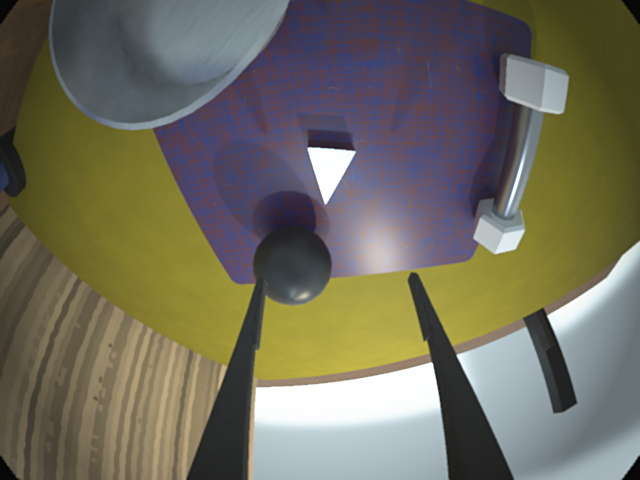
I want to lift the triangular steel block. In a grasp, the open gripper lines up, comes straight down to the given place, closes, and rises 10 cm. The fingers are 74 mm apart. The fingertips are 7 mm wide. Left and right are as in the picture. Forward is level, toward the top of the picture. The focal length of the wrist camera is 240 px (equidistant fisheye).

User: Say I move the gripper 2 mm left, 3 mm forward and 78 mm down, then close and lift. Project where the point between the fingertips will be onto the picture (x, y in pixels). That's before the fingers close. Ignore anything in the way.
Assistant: (327, 187)

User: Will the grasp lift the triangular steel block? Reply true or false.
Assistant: true
